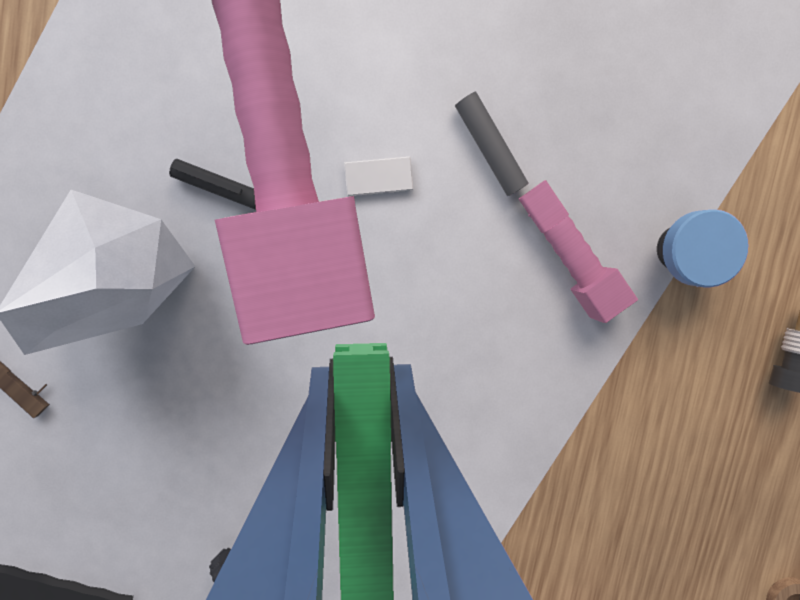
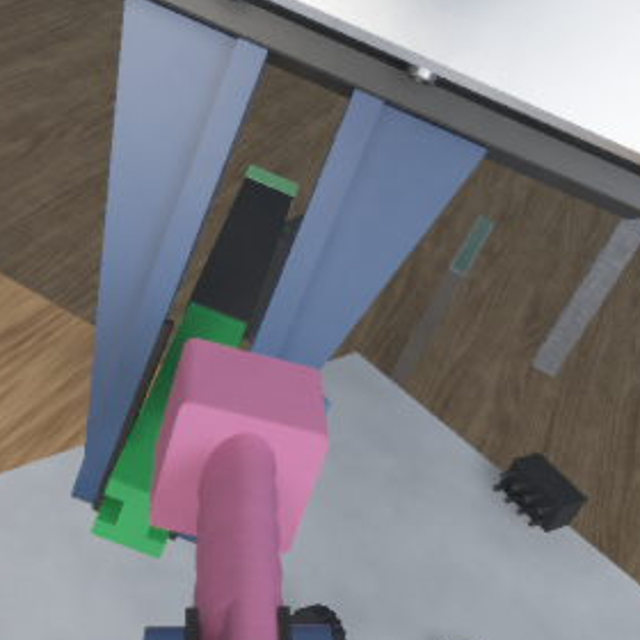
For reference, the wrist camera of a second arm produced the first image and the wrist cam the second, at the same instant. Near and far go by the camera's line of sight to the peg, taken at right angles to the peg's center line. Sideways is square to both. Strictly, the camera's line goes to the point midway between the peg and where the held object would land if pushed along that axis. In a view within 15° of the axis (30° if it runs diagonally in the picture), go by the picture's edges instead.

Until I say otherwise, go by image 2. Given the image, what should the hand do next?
Tilt the held part's tail end 8.8° left and 4.6° to the far side, pivoting on its leading end. Turn it 3.9° clockwise, as seen from its tail end. Shift the held part 9.2 mm left and 36.7 mm to the far side. Then push it straight on.
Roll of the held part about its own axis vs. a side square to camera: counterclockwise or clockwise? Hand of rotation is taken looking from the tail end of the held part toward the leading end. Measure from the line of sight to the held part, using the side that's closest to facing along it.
Clockwise
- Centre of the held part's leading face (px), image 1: (310, 318)
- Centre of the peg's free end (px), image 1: (361, 348)
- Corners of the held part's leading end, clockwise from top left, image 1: (257, 317), (364, 296), (376, 320), (241, 346)
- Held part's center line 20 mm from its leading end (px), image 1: (287, 200)
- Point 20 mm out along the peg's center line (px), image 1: (359, 266)
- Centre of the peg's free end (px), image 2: (135, 519)
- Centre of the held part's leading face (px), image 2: (236, 411)
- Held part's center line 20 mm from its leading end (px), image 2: (237, 485)
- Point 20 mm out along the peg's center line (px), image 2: (105, 593)
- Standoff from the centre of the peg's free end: 13.1 mm
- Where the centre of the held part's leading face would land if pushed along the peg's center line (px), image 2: (251, 369)
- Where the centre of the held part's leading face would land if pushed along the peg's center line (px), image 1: (313, 393)
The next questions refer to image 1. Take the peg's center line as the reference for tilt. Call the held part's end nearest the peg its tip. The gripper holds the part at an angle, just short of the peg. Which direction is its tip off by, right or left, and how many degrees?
Right, 8.9 degrees
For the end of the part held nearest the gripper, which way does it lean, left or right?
left
